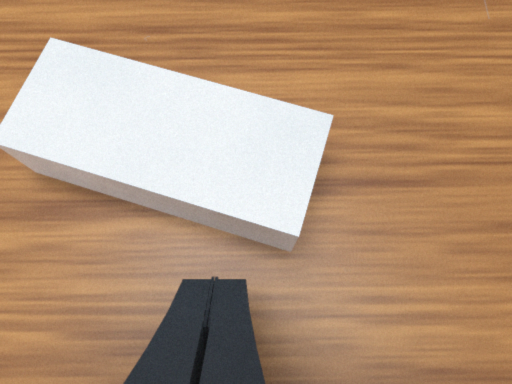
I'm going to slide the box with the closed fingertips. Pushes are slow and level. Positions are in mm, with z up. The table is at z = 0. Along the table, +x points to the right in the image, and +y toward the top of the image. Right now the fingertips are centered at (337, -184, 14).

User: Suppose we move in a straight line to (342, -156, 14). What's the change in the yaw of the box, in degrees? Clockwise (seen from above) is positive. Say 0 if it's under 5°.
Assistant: -15

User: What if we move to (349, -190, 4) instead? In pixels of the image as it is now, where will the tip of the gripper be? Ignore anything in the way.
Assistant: (266, 315)

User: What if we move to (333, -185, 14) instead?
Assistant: (201, 295)

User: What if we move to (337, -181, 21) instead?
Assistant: (213, 274)

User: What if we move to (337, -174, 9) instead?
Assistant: (218, 254)
